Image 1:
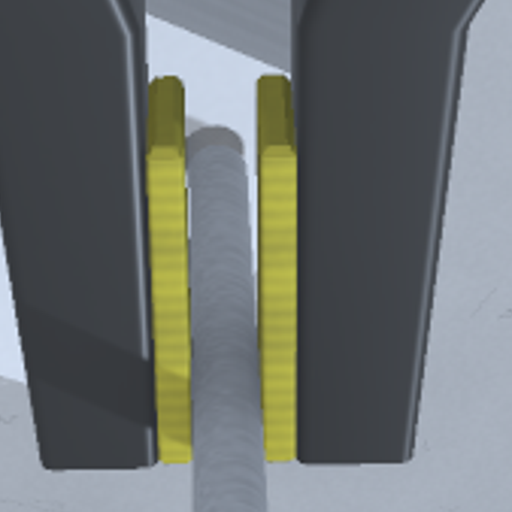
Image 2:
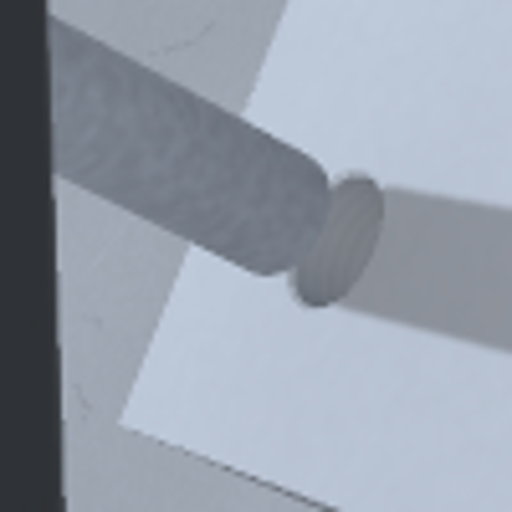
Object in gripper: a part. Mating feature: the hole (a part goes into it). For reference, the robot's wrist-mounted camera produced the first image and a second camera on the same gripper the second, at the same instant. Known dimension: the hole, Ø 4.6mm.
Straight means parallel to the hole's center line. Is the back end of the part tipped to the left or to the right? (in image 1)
left
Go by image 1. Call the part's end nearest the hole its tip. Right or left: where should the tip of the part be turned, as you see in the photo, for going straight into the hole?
left
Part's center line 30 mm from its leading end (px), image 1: (226, 406)
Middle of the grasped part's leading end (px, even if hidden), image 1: (217, 167)
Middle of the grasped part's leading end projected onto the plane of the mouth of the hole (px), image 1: (212, 153)
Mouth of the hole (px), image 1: (211, 154)
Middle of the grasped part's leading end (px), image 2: (290, 219)
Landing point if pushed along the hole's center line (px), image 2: (333, 239)
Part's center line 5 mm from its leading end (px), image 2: (188, 166)
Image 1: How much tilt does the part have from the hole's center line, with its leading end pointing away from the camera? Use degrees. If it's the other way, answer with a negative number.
+9
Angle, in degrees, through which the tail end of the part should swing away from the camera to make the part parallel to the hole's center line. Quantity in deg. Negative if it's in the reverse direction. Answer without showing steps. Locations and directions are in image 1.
+9
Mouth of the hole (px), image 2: (334, 239)
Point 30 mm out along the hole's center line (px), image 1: (313, 422)
